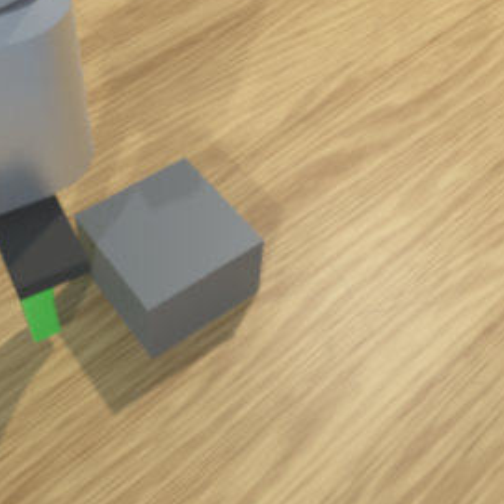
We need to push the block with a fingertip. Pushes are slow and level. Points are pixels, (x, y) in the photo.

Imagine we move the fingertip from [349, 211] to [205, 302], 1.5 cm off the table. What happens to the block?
It slides, and turns clockwise by about 35° (seen from above).
